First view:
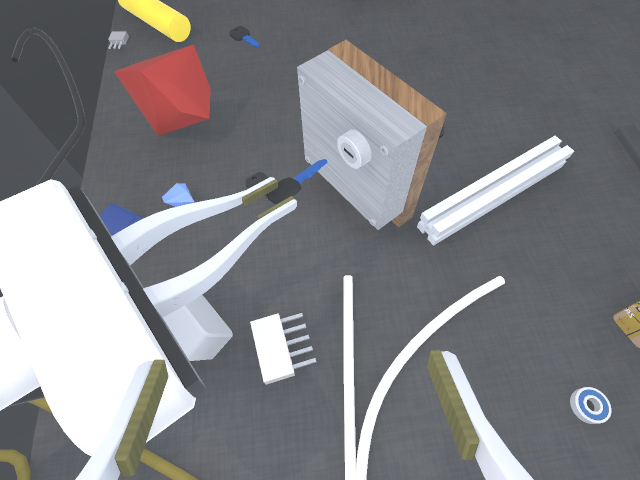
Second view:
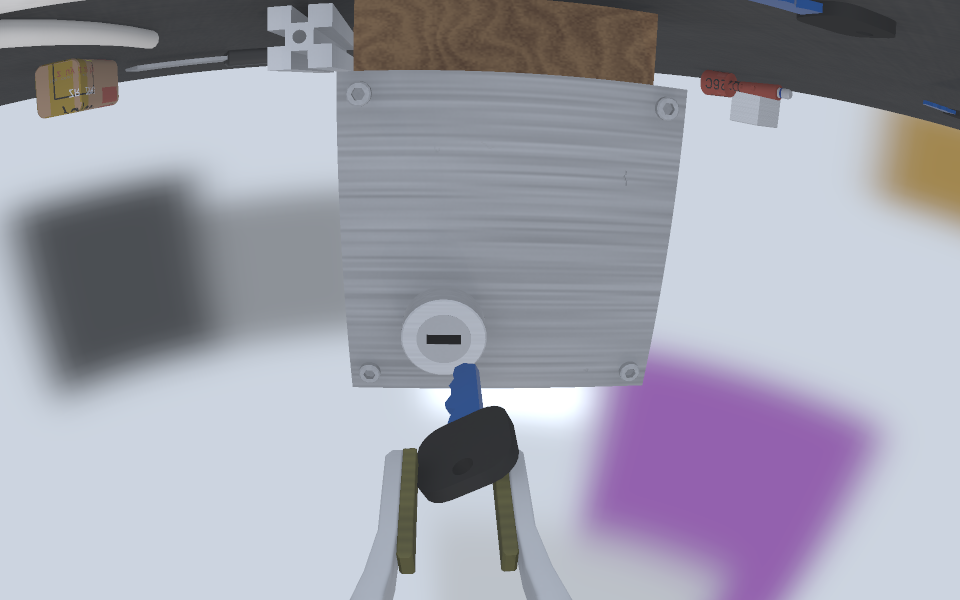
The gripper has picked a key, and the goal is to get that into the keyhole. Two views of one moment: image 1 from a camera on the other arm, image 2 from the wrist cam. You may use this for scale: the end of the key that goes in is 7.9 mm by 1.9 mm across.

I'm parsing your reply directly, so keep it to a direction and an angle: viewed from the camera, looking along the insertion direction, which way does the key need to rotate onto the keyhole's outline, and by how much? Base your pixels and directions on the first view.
clockwise 29°
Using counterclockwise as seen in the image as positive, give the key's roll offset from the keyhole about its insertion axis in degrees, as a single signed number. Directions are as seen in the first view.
29
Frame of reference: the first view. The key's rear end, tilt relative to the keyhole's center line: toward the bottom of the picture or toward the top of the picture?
Down
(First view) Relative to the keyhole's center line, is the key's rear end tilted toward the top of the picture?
No
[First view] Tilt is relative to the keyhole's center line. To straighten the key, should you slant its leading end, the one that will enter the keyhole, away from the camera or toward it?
away
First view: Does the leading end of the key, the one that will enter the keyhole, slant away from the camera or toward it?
toward
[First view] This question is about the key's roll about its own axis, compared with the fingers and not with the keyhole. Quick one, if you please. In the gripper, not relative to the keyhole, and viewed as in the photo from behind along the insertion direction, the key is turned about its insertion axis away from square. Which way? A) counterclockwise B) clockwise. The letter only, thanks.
A
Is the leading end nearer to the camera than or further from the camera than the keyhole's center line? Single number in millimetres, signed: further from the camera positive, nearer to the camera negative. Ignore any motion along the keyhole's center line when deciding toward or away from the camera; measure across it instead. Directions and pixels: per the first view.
2
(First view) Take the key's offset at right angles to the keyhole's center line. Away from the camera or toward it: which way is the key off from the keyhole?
away
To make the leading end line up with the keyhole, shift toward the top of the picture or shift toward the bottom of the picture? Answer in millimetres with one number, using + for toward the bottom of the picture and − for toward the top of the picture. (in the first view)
3
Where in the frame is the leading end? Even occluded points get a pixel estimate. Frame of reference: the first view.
x=326, y=160
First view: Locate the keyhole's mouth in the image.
x=348, y=153
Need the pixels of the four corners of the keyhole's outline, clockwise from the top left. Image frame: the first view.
x=343, y=147, x=353, y=155, x=353, y=158, x=343, y=150
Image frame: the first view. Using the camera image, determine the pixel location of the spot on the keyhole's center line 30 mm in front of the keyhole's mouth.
x=308, y=178
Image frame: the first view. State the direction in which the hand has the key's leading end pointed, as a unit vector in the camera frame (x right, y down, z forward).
[0.78, -0.58, 0.24]
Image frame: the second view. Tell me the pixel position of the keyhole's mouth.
x=443, y=339
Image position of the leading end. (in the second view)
x=461, y=368
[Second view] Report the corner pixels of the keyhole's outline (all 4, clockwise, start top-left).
x=426, y=334, x=461, y=334, x=460, y=344, x=426, y=344
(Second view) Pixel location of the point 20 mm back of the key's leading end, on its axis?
x=463, y=416
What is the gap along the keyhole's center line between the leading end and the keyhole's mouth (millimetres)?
14
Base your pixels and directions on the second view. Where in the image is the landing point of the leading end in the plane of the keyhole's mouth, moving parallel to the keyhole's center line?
x=459, y=339
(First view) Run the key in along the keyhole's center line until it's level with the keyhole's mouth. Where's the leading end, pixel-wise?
x=344, y=149
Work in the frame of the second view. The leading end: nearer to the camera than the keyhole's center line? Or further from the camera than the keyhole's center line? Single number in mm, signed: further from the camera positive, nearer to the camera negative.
0
